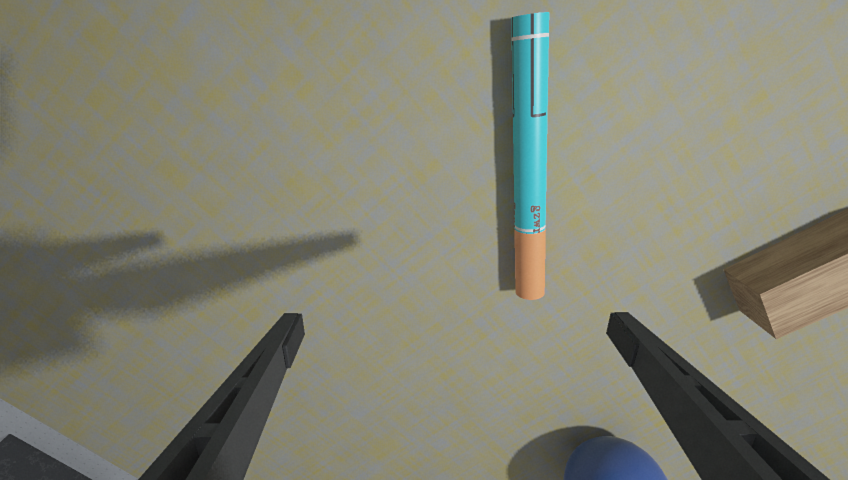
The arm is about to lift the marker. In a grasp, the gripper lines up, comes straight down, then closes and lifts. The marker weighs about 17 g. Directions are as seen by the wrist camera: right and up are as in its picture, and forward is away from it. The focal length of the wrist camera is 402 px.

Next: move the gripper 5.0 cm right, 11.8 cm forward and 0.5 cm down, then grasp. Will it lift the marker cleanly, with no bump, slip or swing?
Yes.

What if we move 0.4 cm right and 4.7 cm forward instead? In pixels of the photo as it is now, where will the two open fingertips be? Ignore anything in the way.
(349, 299) and (565, 298)

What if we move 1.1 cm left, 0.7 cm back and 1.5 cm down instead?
(254, 384) and (579, 382)

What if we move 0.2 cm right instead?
(311, 323) and (615, 322)

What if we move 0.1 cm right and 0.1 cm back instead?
(305, 324) and (613, 323)

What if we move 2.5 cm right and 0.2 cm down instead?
(391, 331) and (696, 330)

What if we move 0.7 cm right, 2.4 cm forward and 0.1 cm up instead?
(344, 305) and (595, 304)

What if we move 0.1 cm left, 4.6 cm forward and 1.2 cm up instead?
(335, 270) and (552, 269)
